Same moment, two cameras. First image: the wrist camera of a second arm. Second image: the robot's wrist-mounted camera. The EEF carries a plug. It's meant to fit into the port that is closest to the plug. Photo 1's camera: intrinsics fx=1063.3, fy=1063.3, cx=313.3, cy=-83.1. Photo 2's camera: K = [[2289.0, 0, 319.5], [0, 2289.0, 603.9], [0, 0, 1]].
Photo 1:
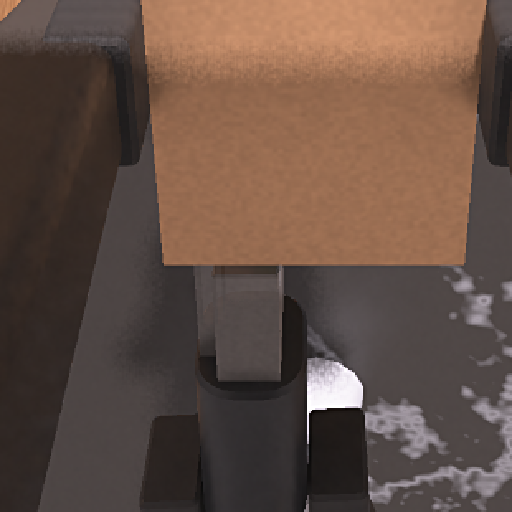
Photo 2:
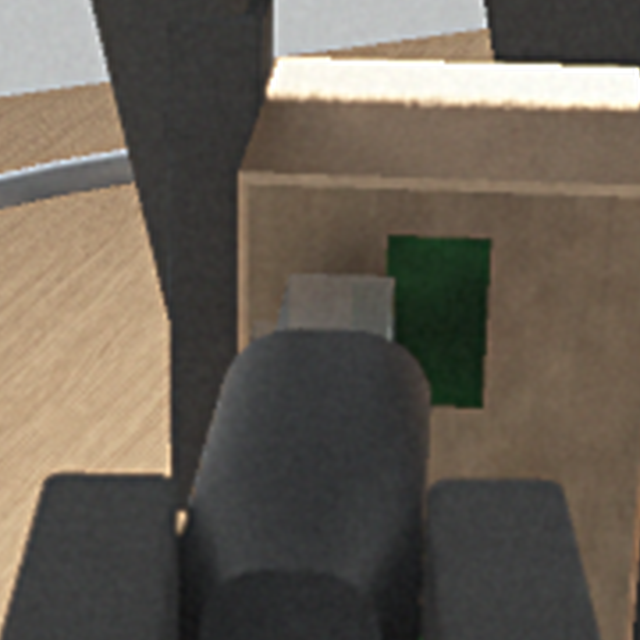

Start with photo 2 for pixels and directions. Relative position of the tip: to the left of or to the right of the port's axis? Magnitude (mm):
5.9 mm left
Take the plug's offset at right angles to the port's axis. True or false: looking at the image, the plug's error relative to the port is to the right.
False
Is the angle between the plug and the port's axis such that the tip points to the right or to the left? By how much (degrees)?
0 deg
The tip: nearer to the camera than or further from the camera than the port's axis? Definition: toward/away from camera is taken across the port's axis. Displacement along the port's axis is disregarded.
further
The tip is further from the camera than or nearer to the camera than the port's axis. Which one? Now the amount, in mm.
1.4 mm further
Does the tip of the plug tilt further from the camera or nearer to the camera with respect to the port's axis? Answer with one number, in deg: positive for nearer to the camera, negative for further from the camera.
0
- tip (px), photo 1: (248, 234)
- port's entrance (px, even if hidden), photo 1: (306, 199)
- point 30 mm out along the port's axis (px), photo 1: (307, 406)
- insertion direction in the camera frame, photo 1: [0.00, -0.90, -0.44]
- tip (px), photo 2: (340, 361)
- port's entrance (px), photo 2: (436, 323)
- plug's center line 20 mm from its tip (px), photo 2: (320, 480)
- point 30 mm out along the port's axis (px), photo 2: (426, 501)
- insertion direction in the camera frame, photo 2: [0.06, -0.43, 0.90]
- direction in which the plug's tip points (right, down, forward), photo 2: [0.06, -0.43, 0.90]
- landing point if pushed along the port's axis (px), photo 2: (344, 333)
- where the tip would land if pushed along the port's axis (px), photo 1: (246, 193)
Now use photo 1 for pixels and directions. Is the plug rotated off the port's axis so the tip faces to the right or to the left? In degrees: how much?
0 deg
